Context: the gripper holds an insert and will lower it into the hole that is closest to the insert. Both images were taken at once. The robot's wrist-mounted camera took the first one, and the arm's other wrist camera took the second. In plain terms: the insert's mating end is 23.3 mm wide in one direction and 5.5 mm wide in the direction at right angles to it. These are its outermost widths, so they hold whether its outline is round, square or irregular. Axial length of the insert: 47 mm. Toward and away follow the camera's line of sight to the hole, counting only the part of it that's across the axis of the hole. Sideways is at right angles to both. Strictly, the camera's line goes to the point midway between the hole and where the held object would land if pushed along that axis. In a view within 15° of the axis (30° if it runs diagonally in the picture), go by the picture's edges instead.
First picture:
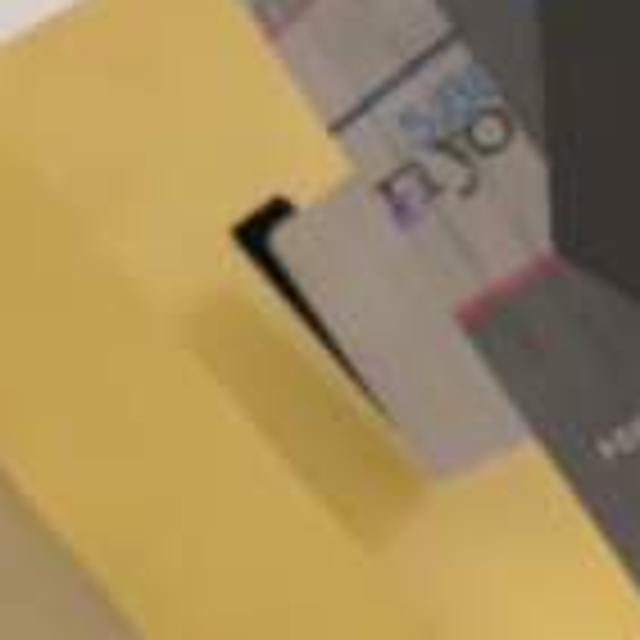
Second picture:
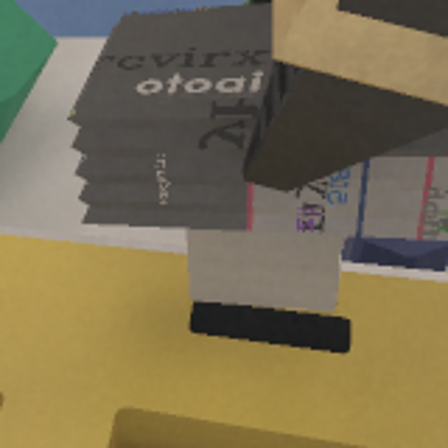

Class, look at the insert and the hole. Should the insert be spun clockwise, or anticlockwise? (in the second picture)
anticlockwise

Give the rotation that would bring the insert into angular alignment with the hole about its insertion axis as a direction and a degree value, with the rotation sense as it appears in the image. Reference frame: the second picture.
anticlockwise 2.7 deg

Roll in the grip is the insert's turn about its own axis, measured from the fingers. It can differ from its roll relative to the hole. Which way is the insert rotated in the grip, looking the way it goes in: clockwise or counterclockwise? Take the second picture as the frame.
clockwise

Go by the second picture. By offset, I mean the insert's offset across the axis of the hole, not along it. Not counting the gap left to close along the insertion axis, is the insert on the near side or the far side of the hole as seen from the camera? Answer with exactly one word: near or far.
far

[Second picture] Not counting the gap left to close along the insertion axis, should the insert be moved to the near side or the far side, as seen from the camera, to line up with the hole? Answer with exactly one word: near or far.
near

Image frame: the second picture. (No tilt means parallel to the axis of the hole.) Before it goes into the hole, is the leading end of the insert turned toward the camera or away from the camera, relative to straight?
toward

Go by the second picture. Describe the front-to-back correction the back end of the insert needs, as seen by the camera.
Leaning toward the camera
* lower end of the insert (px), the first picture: (372, 346)
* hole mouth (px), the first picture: (358, 332)
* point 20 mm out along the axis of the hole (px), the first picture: (517, 193)
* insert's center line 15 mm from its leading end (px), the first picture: (493, 271)
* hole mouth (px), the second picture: (268, 325)
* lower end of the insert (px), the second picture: (262, 296)
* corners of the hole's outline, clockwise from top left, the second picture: (193, 298), (351, 318), (350, 354), (187, 332)
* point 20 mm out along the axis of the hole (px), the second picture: (284, 243)
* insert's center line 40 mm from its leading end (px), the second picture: (266, 89)
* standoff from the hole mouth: 3 mm
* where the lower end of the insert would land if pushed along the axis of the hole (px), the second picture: (259, 309)
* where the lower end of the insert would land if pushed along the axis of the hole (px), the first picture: (347, 367)

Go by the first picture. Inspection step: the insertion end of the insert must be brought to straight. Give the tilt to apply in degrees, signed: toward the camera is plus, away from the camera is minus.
6.8°

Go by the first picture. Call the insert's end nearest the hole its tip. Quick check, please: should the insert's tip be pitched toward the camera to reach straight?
Yes

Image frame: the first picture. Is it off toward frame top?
No
